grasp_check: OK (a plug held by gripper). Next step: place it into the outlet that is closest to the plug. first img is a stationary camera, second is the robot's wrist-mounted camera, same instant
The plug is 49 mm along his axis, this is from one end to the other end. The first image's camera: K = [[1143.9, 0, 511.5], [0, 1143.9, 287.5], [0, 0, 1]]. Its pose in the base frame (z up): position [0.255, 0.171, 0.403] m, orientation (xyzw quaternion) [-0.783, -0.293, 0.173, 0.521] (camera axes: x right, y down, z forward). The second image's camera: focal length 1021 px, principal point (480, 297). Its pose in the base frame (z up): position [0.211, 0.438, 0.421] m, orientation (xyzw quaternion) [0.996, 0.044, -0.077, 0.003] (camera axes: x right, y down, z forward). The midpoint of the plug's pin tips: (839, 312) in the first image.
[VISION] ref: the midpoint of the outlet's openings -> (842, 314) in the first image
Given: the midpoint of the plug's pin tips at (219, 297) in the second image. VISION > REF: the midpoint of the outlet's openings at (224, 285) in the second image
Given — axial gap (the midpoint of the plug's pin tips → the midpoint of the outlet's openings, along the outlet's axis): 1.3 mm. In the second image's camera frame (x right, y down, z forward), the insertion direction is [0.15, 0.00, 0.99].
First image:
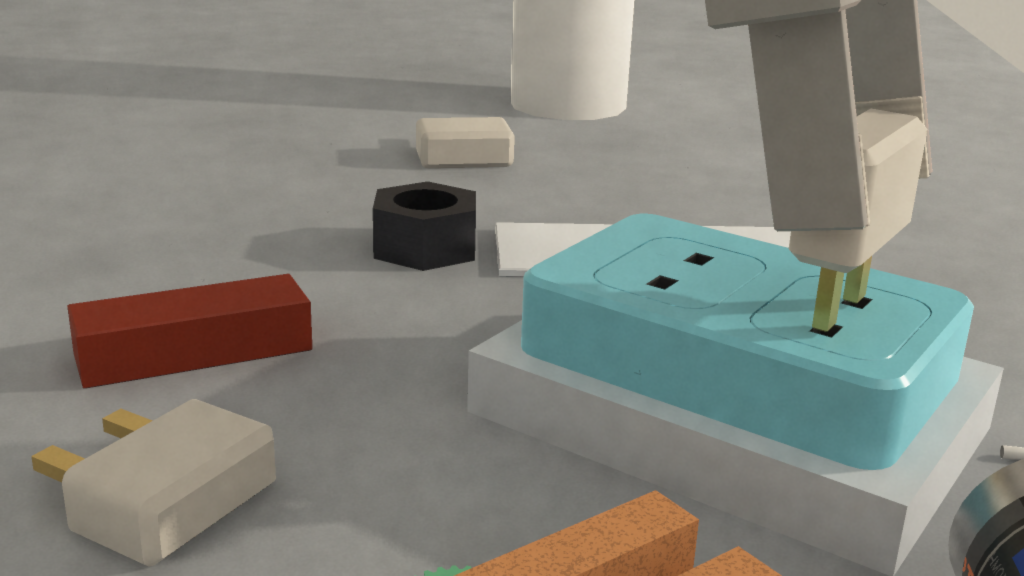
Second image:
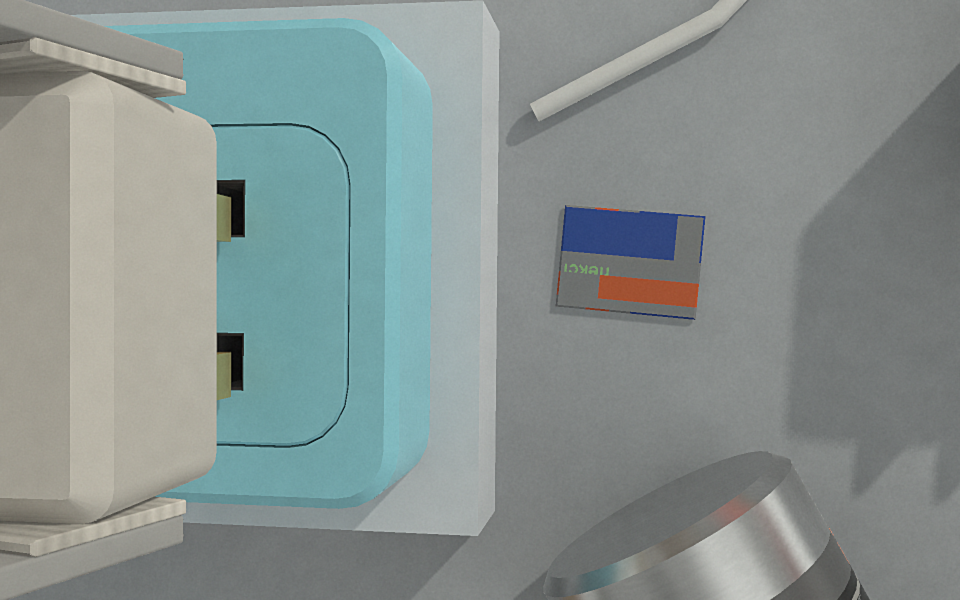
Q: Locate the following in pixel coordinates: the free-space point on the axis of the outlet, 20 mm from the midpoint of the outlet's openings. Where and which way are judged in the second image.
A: (160, 283)

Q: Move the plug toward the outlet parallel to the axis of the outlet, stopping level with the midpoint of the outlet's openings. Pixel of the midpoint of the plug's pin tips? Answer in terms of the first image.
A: (838, 316)

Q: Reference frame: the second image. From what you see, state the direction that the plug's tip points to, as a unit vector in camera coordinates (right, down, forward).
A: [0.15, 0.00, 0.99]

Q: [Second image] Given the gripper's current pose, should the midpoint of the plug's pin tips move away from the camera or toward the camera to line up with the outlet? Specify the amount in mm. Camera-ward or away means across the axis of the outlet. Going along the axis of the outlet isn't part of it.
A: 0.3 mm toward

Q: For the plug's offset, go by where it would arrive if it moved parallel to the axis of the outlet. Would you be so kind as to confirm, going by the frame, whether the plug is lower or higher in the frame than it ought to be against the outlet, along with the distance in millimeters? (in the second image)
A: Lower, 1.8 mm

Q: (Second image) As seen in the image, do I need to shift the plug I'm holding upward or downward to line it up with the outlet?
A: upward

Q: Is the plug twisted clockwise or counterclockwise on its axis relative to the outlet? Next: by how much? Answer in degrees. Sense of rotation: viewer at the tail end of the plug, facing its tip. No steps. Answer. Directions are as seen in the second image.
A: 1 deg counterclockwise

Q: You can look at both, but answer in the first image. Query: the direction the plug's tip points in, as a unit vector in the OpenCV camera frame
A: [-0.03, 0.92, 0.40]

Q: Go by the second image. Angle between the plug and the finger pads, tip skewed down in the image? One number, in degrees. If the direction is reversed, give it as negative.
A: 0

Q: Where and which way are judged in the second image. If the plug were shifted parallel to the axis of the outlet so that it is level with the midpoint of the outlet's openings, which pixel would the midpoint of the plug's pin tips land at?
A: (222, 297)

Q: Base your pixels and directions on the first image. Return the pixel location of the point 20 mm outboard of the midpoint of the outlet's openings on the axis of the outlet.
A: (853, 242)
